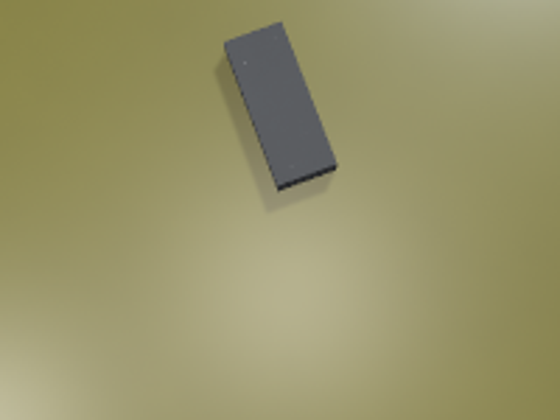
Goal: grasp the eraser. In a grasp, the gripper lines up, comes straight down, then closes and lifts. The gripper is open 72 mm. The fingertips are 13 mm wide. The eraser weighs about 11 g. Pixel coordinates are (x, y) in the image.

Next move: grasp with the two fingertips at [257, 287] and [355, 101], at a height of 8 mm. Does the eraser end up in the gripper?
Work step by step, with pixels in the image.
Way in: clear.
The fingers overlap it by 4 mm from their tips.
They only catch its edge, so the first finger pushes it aside.
Answer: No.
